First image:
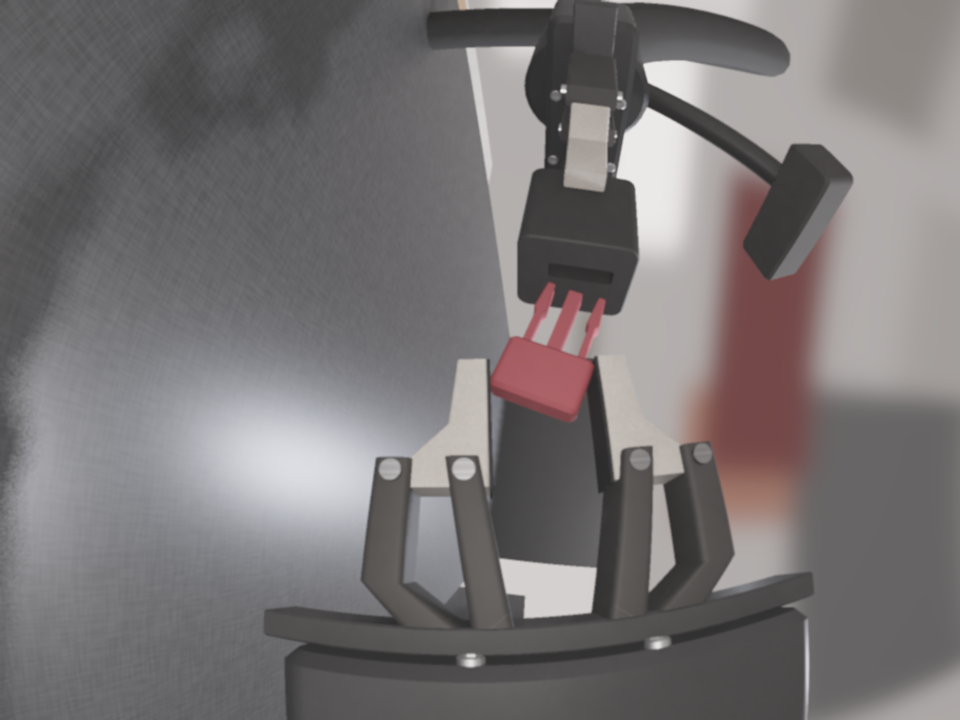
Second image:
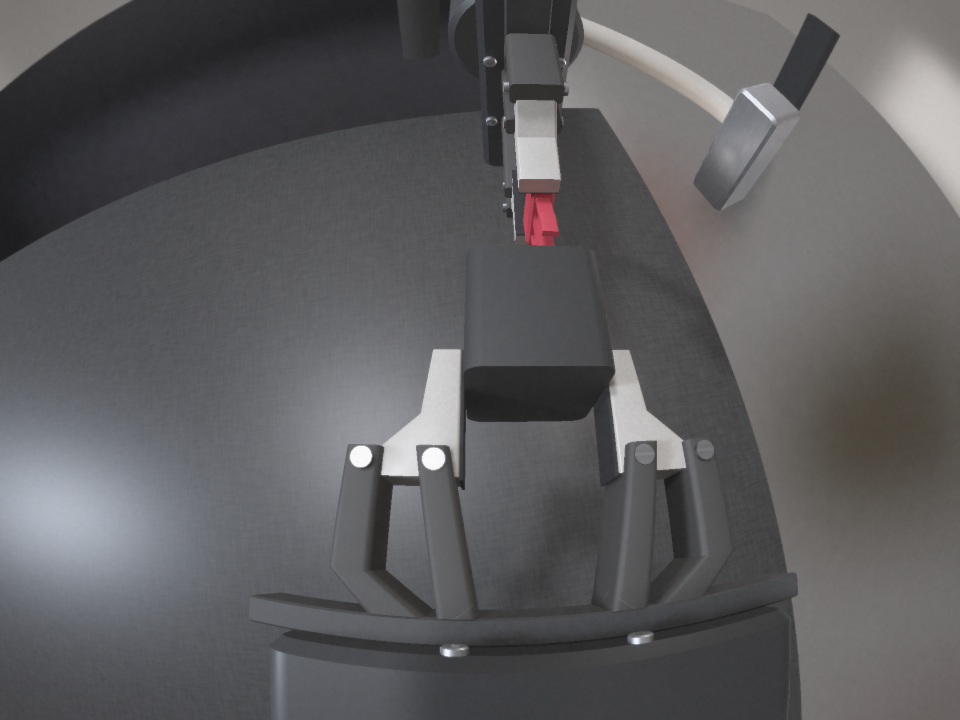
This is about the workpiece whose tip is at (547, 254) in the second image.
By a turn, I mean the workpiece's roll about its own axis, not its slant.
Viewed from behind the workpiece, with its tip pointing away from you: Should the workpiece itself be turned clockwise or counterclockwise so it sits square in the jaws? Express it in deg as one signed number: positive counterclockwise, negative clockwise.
-4
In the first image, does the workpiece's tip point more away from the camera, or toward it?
away
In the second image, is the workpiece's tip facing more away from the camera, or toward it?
toward
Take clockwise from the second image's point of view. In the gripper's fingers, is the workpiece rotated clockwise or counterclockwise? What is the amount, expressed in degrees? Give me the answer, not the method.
4° clockwise
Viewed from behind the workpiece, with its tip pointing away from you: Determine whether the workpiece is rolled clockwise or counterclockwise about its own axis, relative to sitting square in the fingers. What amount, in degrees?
4° counterclockwise
